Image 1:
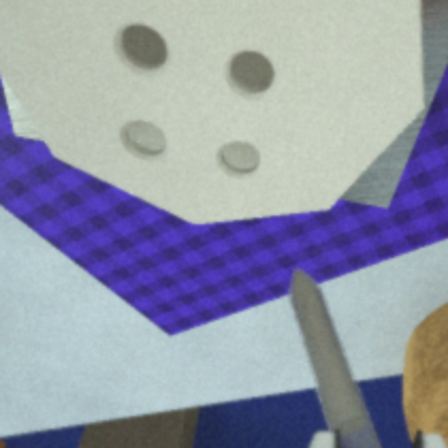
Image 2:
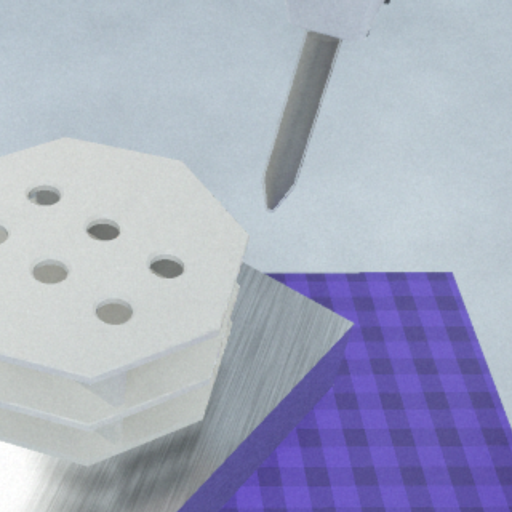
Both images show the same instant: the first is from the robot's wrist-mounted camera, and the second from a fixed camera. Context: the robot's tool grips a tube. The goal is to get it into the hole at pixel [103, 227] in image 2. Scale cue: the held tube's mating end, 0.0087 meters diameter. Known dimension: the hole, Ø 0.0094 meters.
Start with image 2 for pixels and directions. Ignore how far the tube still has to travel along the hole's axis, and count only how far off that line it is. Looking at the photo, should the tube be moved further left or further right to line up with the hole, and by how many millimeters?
Further left, 42.9 mm
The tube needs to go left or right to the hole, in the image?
Left
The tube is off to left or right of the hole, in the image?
Right
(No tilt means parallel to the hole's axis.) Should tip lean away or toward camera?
away
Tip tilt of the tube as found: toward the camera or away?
As found, the tip is tilted 16° toward the camera.
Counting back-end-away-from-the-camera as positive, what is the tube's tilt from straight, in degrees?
16 degrees
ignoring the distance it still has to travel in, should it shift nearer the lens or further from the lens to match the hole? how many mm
further from the lens, 5.7 mm
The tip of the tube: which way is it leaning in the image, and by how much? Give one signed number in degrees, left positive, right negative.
6°
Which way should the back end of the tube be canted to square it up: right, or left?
It should be canted left.
